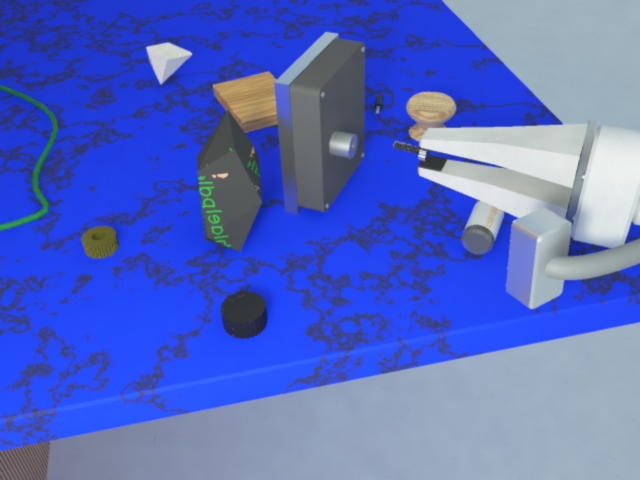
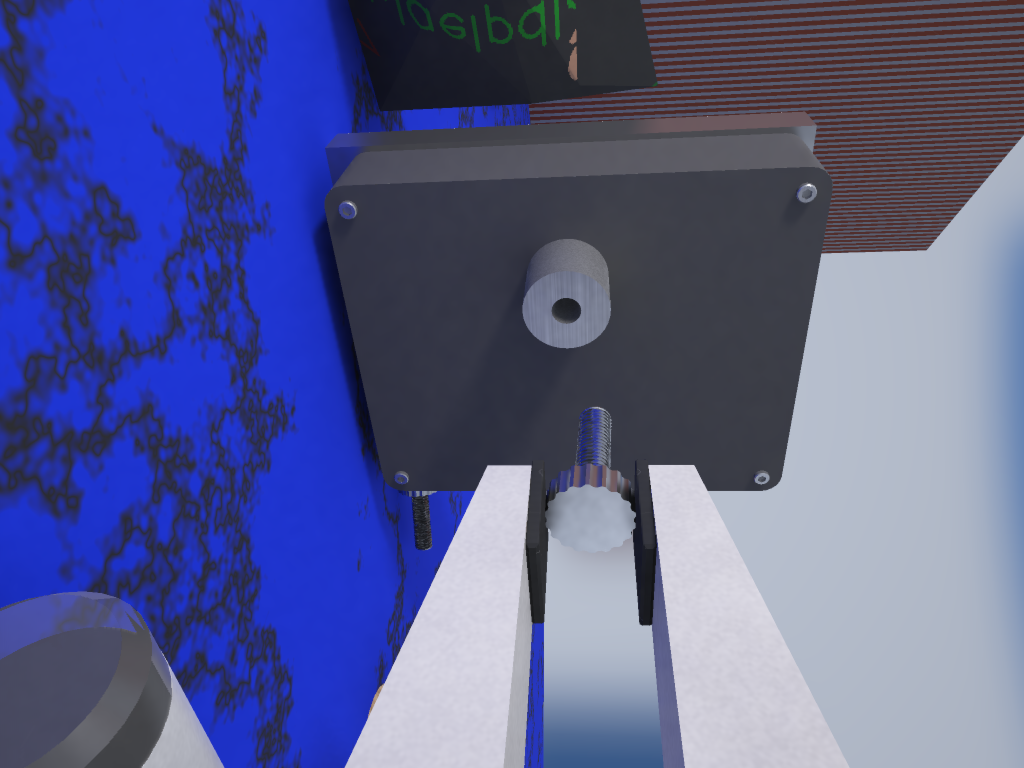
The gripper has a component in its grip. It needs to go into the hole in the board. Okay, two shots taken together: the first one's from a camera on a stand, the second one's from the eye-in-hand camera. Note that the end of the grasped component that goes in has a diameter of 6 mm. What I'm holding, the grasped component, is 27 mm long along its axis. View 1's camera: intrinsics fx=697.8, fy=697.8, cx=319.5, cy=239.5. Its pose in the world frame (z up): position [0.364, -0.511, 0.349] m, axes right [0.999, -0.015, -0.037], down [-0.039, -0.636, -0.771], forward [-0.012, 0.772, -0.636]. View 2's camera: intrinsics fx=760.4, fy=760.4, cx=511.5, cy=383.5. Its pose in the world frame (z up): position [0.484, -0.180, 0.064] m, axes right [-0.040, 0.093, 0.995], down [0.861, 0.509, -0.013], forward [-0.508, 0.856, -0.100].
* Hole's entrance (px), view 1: [353, 146]
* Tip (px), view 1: [394, 144]
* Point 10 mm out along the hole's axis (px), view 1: [365, 148]
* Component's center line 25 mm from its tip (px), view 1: [425, 152]
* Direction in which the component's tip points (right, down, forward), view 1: [-0.91, -0.28, 0.32]
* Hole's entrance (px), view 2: [566, 310]
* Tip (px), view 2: [595, 418]
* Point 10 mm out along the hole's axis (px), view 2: [565, 335]
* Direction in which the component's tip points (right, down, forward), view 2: [0.12, -0.55, 0.83]
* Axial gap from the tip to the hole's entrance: 31.9 mm
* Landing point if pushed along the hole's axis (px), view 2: [593, 330]
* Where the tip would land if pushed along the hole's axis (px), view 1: [355, 137]
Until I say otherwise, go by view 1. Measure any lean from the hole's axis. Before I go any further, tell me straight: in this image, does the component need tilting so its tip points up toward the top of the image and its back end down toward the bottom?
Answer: No
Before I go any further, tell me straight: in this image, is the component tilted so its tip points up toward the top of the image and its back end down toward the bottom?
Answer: Yes
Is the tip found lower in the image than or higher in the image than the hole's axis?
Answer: Higher
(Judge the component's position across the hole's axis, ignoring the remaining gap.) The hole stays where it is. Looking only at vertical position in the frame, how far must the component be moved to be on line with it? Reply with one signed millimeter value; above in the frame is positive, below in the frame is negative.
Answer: -7.5 mm
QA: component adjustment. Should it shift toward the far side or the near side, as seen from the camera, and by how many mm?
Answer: Near side, 1.0 mm
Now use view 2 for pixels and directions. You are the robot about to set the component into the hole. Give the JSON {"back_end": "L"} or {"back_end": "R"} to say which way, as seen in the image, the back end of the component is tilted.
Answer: {"back_end": "L"}
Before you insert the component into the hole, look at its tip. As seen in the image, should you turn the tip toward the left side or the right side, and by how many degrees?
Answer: The left side, 3 degrees
